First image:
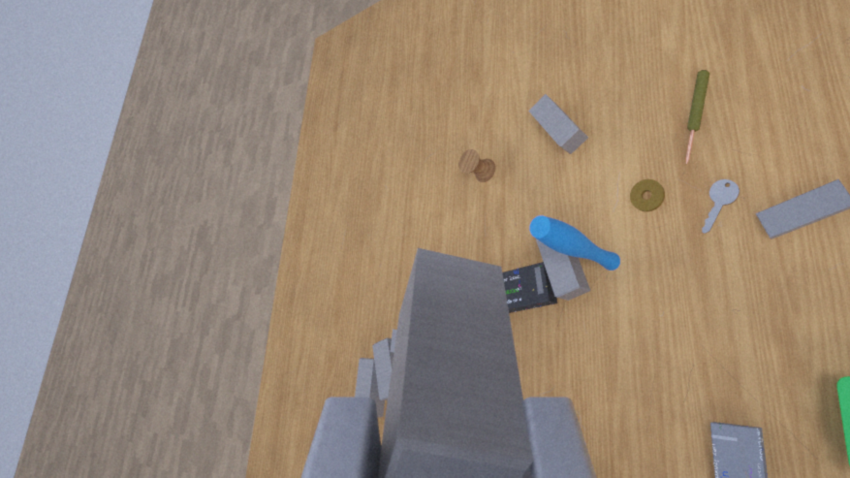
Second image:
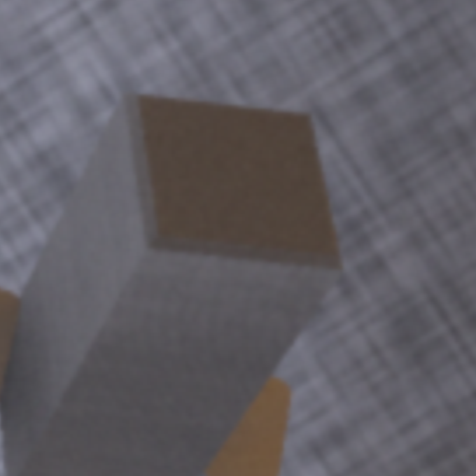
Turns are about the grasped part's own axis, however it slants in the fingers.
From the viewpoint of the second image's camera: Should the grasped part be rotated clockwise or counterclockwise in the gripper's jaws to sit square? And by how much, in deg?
15° clockwise
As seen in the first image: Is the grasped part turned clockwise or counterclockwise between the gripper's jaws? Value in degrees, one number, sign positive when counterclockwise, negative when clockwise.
-15
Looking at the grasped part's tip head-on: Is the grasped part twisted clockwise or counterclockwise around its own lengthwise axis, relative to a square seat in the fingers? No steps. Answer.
counterclockwise
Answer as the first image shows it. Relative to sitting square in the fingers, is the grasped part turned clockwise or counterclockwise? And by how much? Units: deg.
15° clockwise
